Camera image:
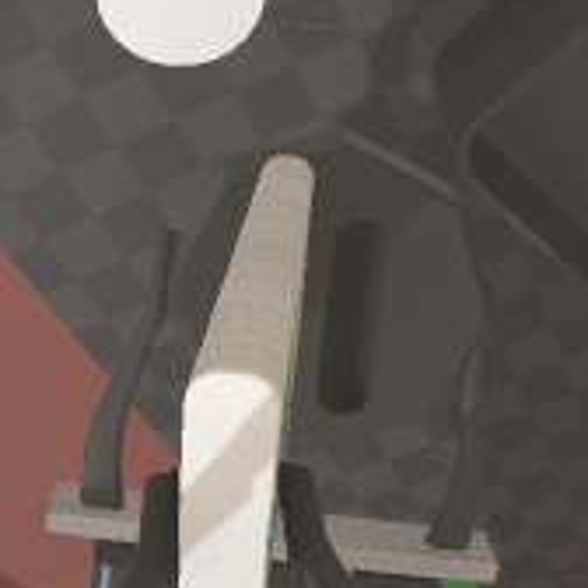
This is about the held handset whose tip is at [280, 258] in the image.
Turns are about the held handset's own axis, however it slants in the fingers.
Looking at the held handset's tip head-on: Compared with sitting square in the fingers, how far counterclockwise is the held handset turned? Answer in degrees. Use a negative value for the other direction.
6
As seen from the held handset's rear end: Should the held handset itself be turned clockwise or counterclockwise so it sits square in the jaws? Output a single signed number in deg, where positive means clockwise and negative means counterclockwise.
-6
